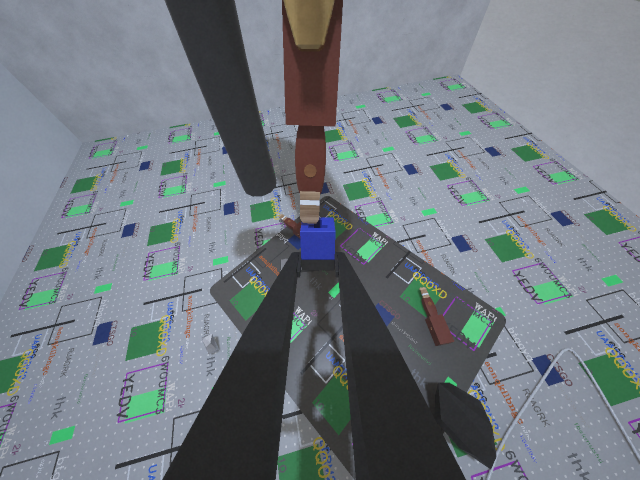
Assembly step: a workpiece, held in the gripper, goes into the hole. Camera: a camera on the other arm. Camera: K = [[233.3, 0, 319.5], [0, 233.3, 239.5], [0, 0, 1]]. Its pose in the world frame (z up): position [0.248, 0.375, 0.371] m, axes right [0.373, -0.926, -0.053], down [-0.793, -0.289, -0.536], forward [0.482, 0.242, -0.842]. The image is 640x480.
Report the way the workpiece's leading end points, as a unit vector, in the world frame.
[-0.49, -0.11, -0.87]
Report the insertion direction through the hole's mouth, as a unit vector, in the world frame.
[-0.47, -0.14, -0.87]
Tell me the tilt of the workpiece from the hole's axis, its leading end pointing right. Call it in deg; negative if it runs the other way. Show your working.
Leading end at [309, 220]
50 mm back along its center line: [311, 113]
If it were straight, that would be at [307, 113]
The difference has a component of 4.1 px right
At about 2.34 px/mm, that's 4.1 / 2.34 = 1.8 mm
Its rear end leans asin(1.8 / 50) = 2° that way, so its leading end points left
So: -2
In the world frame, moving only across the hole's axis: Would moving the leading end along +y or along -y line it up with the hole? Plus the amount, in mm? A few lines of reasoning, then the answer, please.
Move right ≈ 4.2 mm, along [0.40, -0.92, -0.07]
Move farther from the camera ≈ 0.0 mm, along [0.79, 0.38, -0.48]
y: 4.2 × -0.92 + 0.0 × 0.38 = -3.9 mm
So: -y, 3.9 mm
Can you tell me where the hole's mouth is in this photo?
[317, 223]
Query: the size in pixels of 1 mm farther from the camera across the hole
0.8
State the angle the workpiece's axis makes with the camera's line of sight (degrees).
67°
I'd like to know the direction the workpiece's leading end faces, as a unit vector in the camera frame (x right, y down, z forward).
[-0.04, 0.88, 0.47]
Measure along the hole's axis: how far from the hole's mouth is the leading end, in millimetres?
1.8 mm
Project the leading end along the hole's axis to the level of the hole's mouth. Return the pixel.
[309, 223]
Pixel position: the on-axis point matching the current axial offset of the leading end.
[317, 220]
